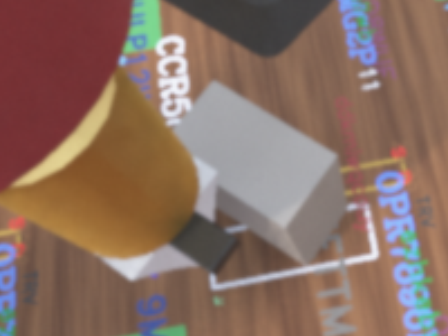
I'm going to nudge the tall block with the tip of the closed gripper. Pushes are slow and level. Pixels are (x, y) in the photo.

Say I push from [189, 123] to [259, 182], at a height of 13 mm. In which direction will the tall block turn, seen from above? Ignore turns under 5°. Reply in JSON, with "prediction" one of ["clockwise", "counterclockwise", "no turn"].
{"prediction": "no turn"}
